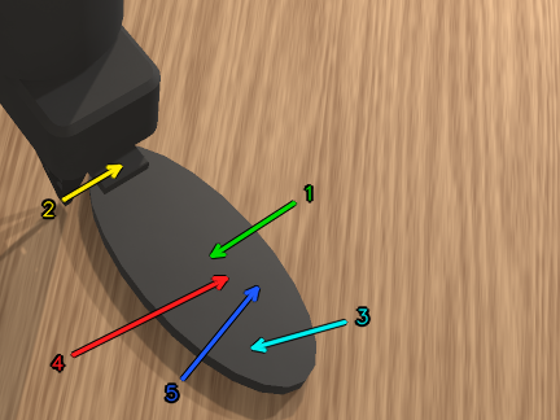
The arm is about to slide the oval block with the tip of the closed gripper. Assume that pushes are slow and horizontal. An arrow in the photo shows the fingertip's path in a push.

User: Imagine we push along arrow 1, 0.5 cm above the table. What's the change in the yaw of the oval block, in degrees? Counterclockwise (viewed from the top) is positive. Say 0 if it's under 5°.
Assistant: 0

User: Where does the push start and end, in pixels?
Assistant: From (293, 203) to (212, 255)
